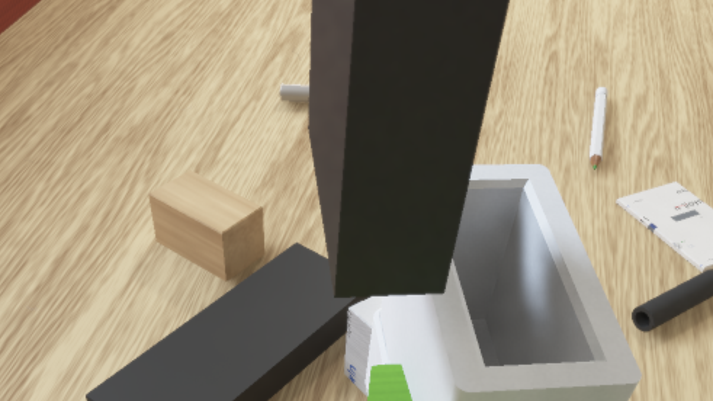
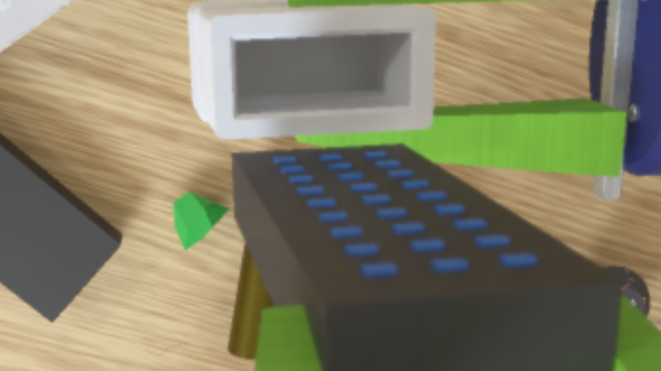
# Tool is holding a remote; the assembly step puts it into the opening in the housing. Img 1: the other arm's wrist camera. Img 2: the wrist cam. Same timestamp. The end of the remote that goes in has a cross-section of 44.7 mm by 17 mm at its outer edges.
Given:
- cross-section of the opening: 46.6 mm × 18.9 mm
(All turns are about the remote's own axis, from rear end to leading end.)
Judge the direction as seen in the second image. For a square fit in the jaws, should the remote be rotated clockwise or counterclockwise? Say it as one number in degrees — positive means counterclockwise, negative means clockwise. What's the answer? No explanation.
0.0
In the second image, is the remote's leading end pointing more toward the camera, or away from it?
away
